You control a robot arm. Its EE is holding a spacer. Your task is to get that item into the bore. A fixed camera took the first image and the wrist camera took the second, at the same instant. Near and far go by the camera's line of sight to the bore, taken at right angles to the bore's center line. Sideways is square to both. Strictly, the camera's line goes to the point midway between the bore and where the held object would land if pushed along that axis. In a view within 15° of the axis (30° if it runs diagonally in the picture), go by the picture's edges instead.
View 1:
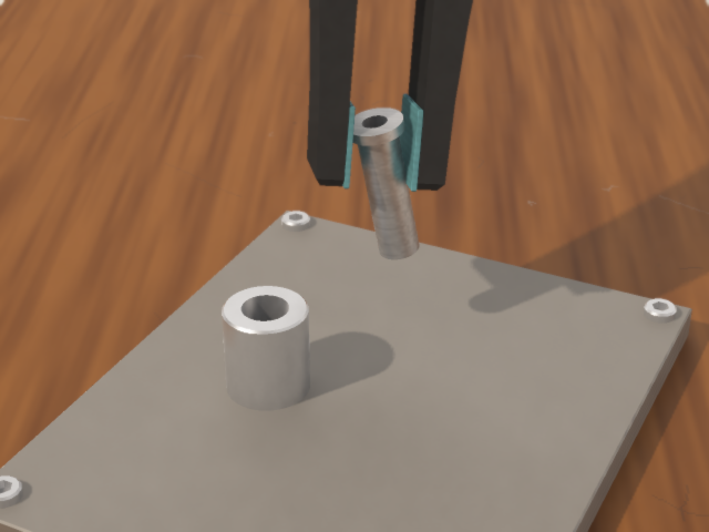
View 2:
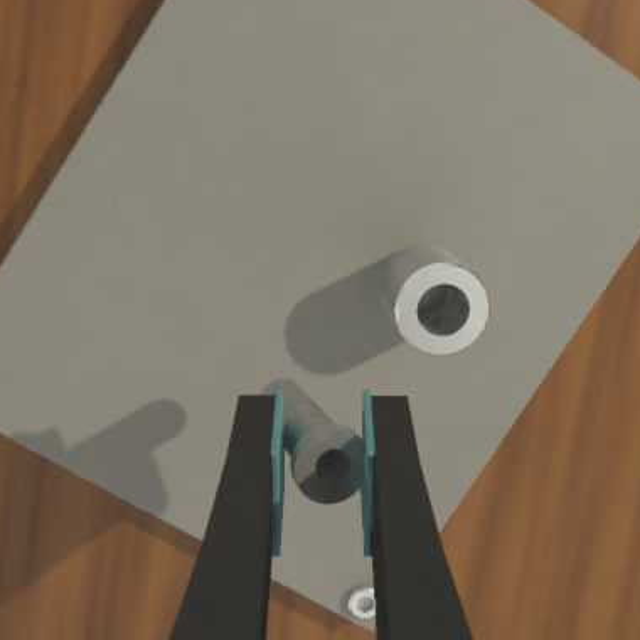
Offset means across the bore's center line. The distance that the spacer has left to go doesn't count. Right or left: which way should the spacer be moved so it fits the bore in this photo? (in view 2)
right
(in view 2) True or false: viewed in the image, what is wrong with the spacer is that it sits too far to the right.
False
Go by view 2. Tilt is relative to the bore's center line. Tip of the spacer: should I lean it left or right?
Right.
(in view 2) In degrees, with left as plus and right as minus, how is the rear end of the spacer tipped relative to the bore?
-10°
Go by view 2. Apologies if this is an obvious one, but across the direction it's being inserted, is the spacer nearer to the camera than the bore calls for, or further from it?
further
